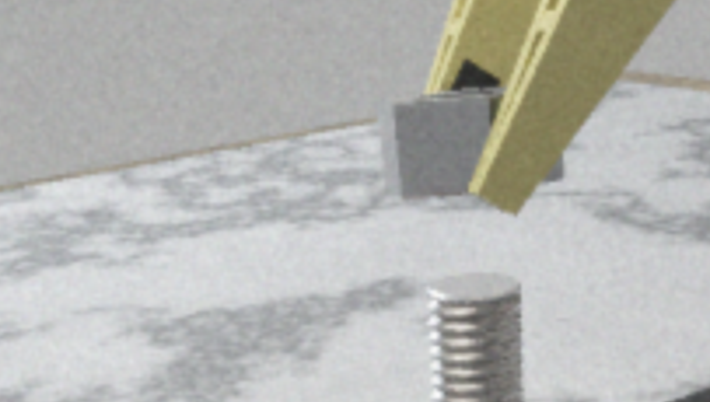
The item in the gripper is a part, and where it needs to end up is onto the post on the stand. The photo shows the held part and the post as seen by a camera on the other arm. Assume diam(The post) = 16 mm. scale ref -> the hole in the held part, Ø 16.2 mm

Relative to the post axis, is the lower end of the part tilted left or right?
right
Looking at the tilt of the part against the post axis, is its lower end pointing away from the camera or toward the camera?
toward
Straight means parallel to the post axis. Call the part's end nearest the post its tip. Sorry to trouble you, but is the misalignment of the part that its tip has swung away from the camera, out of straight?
No
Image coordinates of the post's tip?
(474, 284)
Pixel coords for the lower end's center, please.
(473, 184)
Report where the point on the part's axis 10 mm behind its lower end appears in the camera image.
(468, 118)
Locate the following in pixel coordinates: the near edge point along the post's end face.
(474, 296)
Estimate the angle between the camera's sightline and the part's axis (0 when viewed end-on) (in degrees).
84.1°
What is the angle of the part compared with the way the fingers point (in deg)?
34.1°
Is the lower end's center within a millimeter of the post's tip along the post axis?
no
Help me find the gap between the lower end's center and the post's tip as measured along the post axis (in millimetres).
16.5 mm
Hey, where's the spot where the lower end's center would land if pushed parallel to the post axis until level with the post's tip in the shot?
(476, 288)
